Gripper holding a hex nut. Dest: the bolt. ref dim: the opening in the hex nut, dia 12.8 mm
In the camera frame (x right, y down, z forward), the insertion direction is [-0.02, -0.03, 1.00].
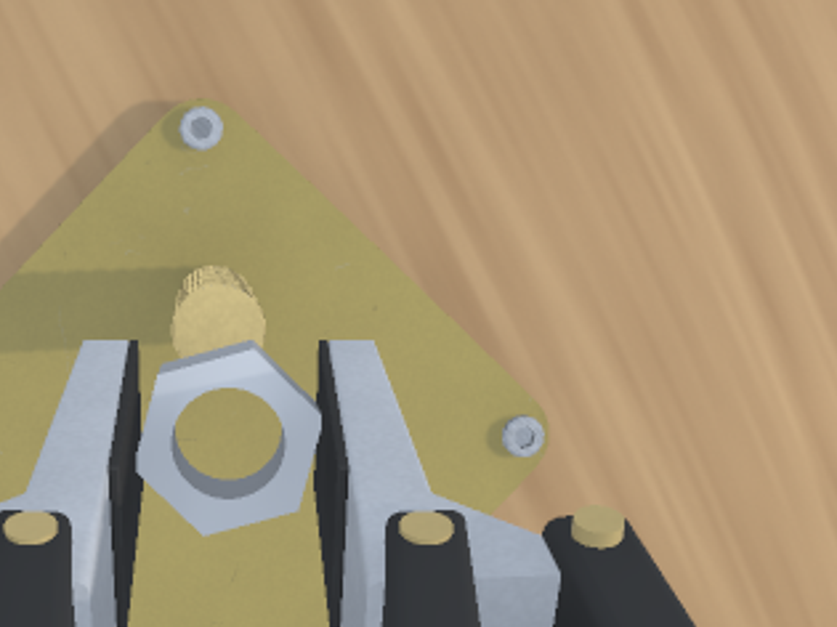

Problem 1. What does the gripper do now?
Move the hex nut 1.0 mm to the left and 11.0 mm toward the top of the picture. Then guide it straight on.

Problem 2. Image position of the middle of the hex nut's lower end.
(228, 427)

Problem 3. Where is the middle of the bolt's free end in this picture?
(219, 330)

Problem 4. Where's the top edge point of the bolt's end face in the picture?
(219, 284)

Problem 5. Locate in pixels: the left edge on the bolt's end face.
(172, 331)

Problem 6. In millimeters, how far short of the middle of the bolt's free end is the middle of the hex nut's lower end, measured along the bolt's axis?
Can't tell exactly when looking along the axis: probably 0 to 17 mm. A look from the side would help.

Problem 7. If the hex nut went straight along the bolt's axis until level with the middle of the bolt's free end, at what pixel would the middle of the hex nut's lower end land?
(227, 417)

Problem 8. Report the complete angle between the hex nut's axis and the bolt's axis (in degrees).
2°
